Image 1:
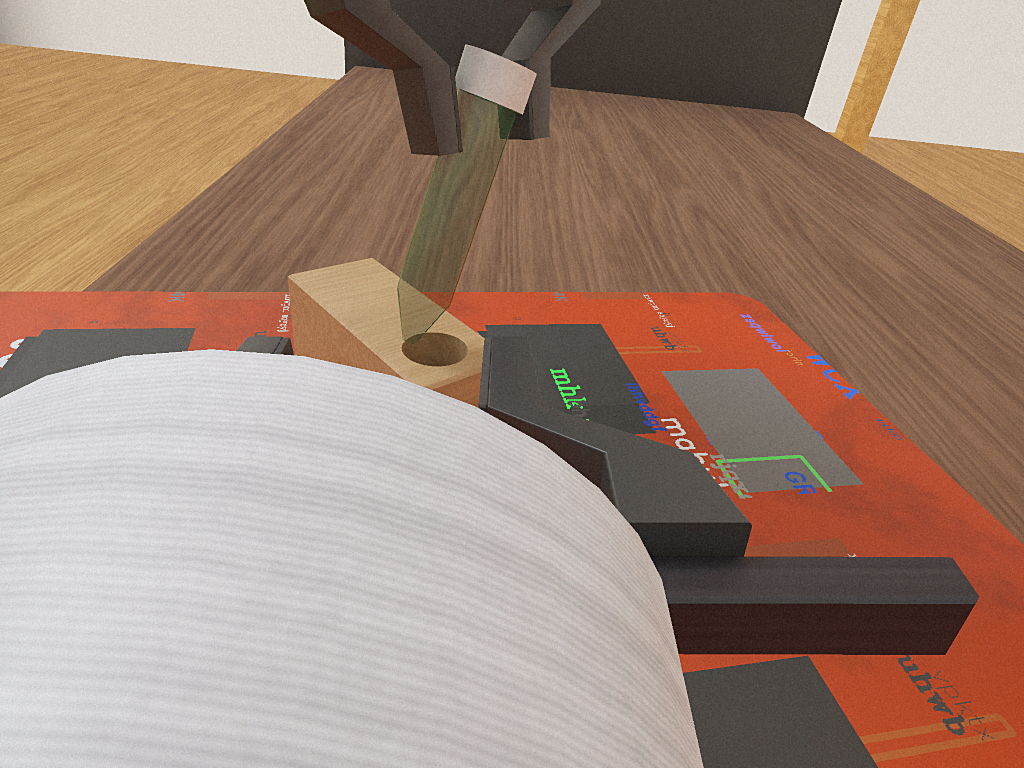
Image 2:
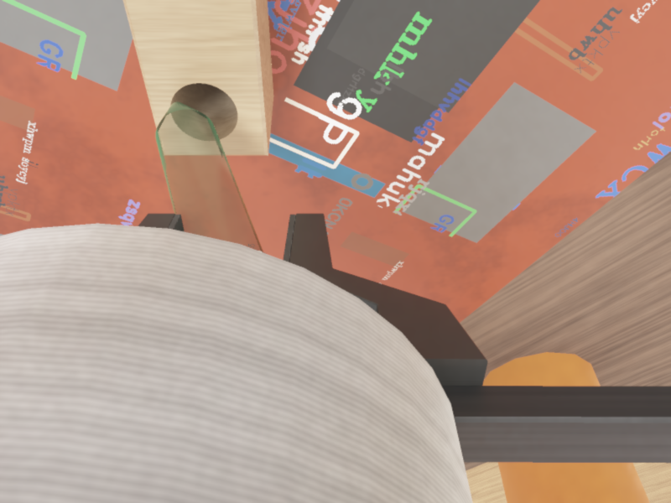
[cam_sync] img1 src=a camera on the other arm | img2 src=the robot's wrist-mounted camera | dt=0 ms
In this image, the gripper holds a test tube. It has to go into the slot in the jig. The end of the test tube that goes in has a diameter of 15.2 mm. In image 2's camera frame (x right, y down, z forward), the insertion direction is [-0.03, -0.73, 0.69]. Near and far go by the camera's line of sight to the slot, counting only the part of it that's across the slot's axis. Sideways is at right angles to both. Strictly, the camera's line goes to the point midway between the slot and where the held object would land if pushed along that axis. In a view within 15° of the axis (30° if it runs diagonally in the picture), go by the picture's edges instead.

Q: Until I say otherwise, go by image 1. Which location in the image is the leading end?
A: [409, 340]
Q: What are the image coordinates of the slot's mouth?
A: [434, 348]
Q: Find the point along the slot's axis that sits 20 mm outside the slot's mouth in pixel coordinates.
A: [437, 284]
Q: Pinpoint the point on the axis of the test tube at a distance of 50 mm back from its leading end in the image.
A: [466, 164]
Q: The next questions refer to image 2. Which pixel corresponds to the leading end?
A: [177, 108]
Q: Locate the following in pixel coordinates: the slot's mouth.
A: [204, 113]
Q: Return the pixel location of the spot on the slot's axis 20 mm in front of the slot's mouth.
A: [193, 155]
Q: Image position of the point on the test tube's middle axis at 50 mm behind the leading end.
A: [216, 228]
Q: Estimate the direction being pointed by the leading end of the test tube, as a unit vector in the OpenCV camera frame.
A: [-0.36, -0.69, 0.63]
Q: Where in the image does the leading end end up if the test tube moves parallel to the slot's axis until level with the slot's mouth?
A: [179, 102]
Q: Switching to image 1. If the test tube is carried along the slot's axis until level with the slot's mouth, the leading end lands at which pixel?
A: [409, 349]
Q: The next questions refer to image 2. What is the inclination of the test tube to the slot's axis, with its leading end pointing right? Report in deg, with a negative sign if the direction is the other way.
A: -17.6
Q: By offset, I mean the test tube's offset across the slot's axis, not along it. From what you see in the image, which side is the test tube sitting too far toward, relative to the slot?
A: The left
